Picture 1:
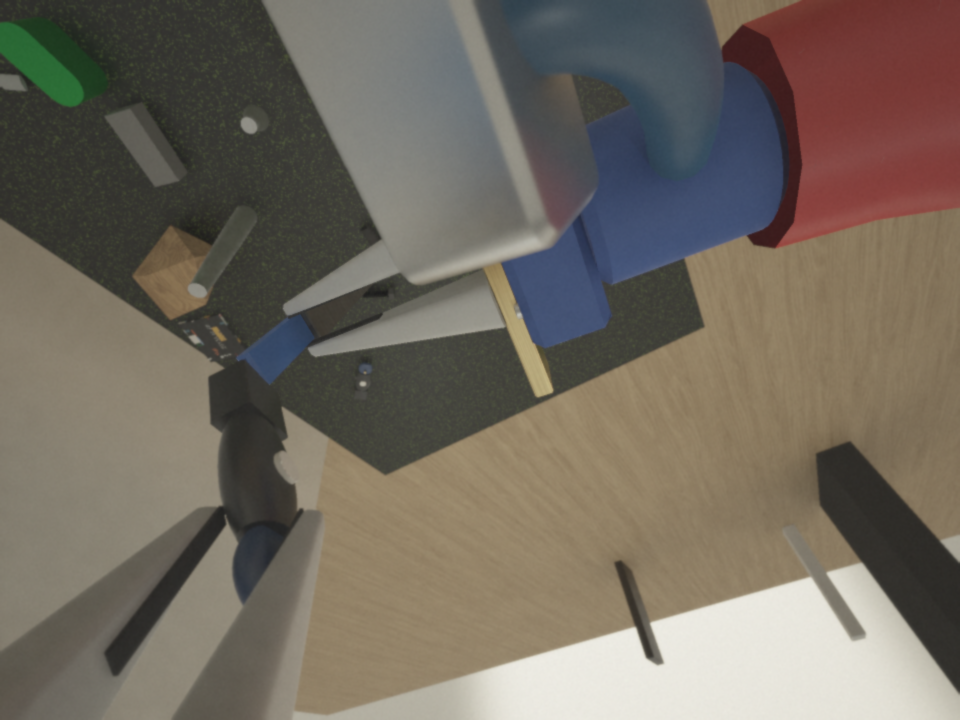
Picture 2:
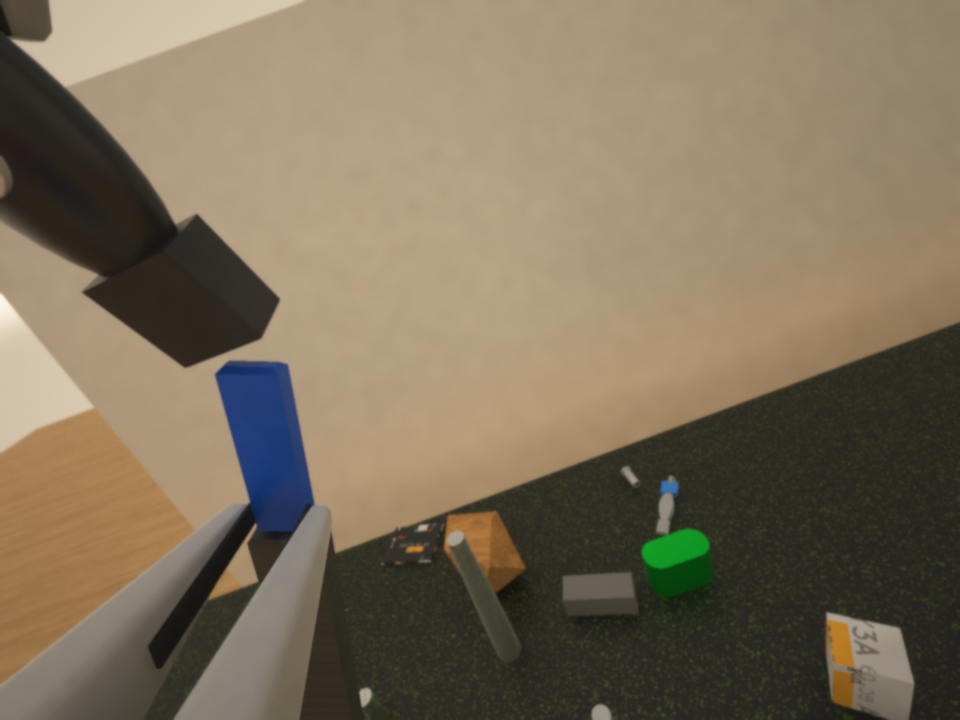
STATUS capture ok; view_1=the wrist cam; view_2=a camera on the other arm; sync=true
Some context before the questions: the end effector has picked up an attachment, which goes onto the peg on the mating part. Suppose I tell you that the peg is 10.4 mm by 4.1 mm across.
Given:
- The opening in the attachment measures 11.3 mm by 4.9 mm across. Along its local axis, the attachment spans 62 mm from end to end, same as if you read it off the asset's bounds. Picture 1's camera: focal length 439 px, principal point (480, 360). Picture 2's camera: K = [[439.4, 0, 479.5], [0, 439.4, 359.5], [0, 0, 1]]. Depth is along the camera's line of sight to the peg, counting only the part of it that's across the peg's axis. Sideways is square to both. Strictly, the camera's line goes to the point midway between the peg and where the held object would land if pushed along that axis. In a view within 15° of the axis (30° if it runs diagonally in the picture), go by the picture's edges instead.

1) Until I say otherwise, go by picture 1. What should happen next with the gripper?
Tilt the attachment's tail end 30.0 deg toward the top of the picture and 11.2 deg away from the viewer, pivoting on its leading end. Twist it 3.4 deg anticlockwise, as seen from its tail end. Move the attachment 0.2 cm toward the top of the picture. Then push it straight on.
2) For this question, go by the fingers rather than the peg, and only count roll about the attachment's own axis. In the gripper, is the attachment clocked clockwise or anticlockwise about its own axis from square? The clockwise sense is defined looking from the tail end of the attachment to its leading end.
Anticlockwise
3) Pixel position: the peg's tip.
(251, 372)
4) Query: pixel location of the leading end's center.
(245, 386)
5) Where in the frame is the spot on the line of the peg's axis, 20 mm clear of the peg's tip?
(210, 409)
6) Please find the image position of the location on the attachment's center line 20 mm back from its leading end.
(252, 440)
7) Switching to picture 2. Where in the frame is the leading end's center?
(234, 333)
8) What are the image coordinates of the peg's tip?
(251, 363)
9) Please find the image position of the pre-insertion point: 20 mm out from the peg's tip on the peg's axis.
(222, 242)
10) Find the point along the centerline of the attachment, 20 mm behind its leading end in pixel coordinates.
(116, 231)
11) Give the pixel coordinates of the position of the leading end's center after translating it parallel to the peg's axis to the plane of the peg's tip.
(241, 363)
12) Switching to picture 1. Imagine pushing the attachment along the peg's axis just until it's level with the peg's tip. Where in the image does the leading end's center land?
(254, 377)
